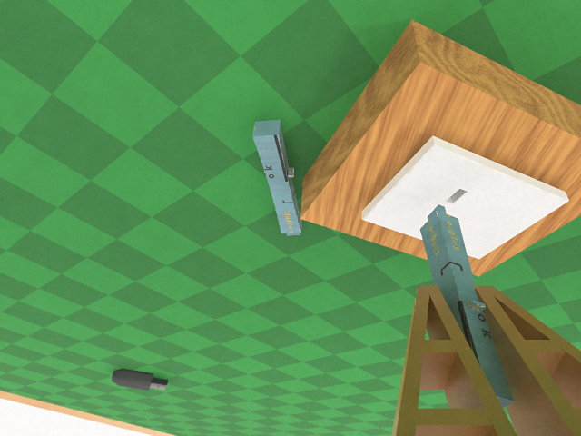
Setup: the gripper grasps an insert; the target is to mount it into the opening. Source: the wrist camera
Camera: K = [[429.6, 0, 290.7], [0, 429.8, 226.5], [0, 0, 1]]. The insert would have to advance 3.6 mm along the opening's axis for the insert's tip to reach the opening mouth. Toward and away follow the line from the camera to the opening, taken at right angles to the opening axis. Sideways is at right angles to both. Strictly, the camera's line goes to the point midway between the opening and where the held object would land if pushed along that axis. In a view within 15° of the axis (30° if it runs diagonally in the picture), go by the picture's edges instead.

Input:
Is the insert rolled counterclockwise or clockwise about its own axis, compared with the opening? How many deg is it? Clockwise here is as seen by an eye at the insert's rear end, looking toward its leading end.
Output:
Counterclockwise, 2 degrees
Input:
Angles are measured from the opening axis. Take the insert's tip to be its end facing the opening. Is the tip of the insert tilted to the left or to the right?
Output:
The tip is tilted to the left.
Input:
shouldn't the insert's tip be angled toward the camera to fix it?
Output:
yes
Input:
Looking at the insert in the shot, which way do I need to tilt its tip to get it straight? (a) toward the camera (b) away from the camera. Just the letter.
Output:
a
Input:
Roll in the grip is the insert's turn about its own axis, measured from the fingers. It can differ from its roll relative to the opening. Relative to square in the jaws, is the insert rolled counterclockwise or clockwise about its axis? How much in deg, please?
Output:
Clockwise, 22 degrees
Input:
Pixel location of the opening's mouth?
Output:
(456, 197)
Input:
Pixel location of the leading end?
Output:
(435, 211)
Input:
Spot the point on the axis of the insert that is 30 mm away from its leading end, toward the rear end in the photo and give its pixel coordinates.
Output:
(459, 305)
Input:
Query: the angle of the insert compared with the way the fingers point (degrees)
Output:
11 degrees
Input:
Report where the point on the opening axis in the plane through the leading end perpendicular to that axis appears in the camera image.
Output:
(458, 207)
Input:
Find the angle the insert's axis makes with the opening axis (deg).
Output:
9 degrees
